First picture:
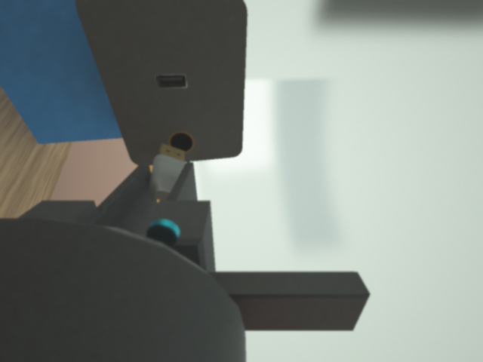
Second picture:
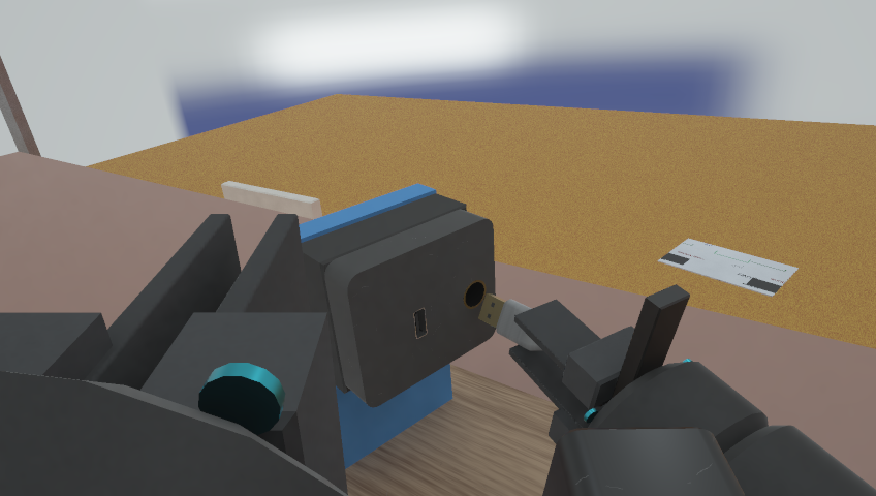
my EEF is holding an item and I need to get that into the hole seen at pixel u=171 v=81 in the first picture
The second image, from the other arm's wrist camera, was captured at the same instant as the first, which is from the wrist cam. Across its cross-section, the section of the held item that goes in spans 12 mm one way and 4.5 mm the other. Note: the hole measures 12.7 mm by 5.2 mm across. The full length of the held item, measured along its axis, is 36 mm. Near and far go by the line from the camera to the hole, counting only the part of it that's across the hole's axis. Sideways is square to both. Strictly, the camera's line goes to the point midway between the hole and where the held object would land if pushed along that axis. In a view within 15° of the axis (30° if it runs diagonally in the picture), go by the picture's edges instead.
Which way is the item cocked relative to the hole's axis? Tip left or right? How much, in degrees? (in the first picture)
left, 1 deg
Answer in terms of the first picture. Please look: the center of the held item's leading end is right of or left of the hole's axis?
right
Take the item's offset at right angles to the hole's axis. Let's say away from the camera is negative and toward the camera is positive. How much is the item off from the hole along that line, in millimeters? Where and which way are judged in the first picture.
-33 mm
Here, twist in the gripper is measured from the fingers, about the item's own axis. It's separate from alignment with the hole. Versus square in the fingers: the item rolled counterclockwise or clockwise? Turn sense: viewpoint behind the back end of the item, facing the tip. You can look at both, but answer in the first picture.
clockwise
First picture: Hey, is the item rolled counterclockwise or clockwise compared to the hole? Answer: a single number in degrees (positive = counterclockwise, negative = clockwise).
-29
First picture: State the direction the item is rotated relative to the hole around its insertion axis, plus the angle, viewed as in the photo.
clockwise, 29°
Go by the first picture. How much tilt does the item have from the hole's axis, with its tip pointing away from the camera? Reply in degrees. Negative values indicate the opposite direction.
0
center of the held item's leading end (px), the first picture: (172, 150)
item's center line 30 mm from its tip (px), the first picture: (169, 187)
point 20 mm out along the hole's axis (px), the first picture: (168, 95)
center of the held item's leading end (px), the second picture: (485, 306)
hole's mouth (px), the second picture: (420, 323)
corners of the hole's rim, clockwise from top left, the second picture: (414, 312), (424, 307), (426, 333), (416, 338)
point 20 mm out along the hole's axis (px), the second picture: (452, 343)
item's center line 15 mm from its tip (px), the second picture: (509, 318)
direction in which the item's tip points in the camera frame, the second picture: [-0.64, -0.28, 0.71]
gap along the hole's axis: 4 mm
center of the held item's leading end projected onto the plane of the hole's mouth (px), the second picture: (478, 302)
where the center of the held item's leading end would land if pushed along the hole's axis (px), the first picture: (172, 146)
